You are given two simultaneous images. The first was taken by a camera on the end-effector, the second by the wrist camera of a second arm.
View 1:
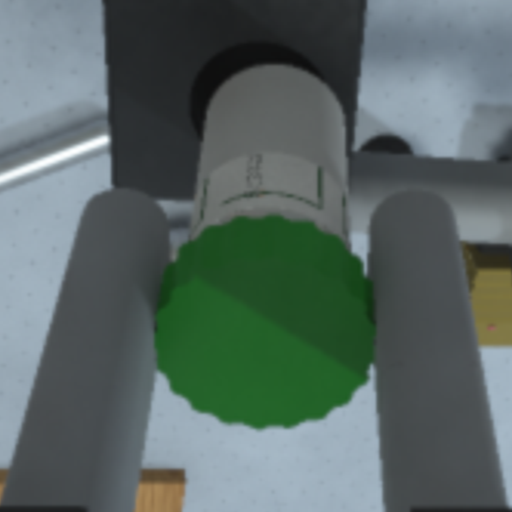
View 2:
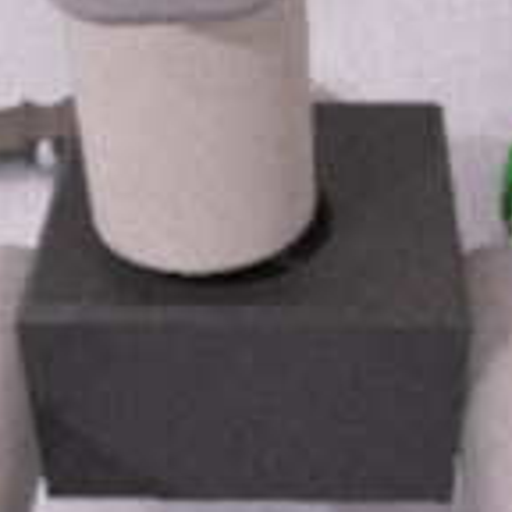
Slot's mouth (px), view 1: (260, 108)
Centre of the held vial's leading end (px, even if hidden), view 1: (275, 125)
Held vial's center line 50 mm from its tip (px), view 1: (267, 287)
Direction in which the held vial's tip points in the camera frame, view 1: [-0.01, -0.62, 0.78]
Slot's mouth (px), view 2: (223, 217)
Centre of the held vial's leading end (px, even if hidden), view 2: (205, 210)
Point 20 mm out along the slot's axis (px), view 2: (216, 72)
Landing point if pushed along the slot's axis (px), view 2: (206, 231)
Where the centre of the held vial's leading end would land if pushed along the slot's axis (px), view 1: (275, 118)
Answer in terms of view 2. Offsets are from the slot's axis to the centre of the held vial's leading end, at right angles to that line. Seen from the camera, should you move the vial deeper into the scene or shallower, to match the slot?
Deeper
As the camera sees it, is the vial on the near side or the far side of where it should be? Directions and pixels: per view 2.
the near side
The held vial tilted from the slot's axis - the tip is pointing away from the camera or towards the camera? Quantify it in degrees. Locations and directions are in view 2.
0°
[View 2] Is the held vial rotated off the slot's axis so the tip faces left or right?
Right
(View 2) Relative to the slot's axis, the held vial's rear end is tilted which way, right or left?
Left
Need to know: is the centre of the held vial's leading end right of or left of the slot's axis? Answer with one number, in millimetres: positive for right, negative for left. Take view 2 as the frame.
-2.1
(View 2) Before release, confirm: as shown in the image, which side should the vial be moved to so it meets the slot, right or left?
Right
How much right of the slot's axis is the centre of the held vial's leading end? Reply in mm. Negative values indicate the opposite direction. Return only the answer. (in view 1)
3.0
